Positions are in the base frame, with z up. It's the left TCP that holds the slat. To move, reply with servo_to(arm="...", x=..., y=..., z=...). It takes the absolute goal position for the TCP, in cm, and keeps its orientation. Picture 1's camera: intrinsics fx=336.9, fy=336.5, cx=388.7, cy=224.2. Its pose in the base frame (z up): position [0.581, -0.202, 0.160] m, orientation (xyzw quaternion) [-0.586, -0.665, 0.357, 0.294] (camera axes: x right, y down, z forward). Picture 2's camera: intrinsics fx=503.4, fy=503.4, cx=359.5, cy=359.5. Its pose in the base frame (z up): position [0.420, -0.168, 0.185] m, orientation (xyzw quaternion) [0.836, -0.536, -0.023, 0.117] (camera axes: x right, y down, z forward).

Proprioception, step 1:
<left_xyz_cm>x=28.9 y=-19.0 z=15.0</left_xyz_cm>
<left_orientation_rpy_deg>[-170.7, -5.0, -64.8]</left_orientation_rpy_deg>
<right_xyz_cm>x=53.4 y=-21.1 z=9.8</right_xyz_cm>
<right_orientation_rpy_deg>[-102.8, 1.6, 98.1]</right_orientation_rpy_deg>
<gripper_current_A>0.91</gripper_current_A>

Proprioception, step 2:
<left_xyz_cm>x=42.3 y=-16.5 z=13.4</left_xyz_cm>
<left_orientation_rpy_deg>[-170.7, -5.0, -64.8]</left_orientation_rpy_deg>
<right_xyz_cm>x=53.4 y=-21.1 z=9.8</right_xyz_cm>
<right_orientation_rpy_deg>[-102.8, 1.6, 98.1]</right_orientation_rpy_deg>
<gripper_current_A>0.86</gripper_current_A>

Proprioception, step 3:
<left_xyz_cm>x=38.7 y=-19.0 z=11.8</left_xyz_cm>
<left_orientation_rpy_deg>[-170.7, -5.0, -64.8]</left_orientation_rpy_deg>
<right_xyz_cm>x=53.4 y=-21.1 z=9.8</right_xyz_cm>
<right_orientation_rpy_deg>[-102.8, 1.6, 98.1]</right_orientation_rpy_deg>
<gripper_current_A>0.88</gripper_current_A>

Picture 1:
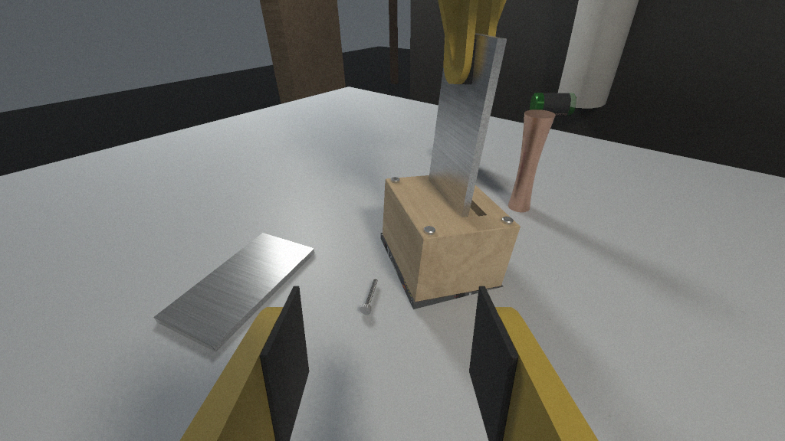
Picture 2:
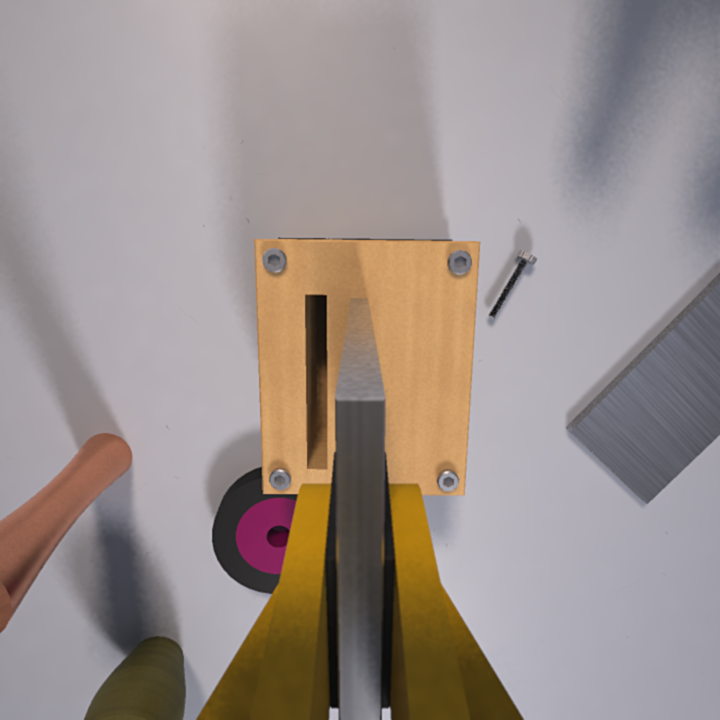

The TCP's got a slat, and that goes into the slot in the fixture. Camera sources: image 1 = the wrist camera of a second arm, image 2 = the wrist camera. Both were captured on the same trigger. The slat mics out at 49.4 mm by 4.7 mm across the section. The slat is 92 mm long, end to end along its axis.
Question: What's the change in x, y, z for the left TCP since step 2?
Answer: x=-3.6 y=-2.5 z=-1.6
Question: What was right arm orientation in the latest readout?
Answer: [-102.8, 1.6, 98.1]
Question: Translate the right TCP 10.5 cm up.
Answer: servo_to(arm="right", x=53.4, y=-21.1, z=20.3)
